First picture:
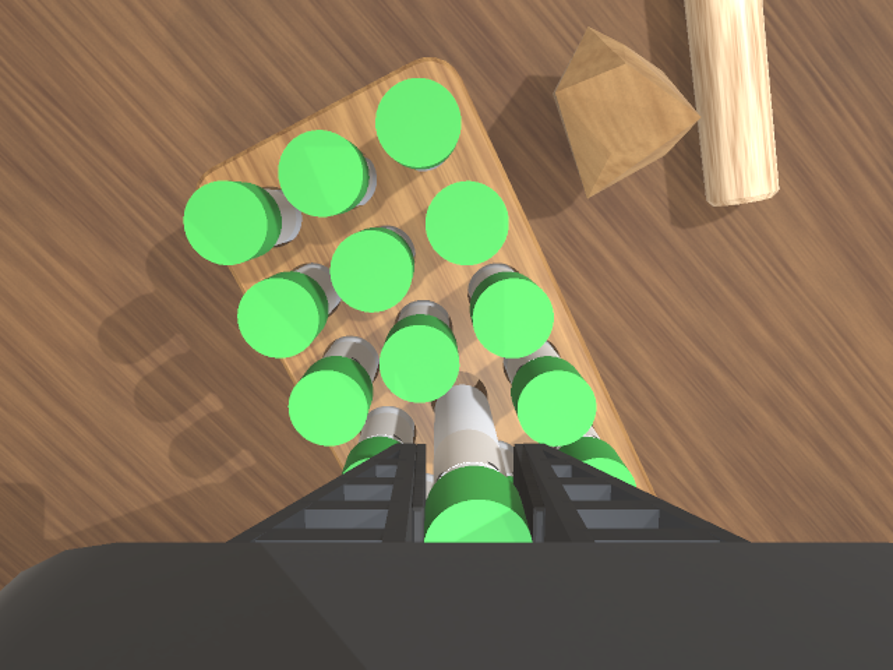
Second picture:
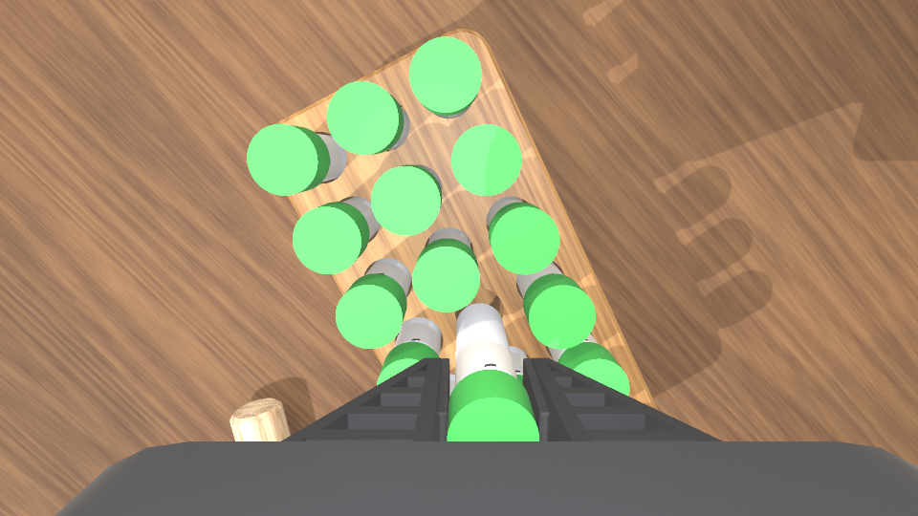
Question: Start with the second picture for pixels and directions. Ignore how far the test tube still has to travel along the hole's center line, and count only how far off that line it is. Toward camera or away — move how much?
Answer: 0.7 mm toward the camera.
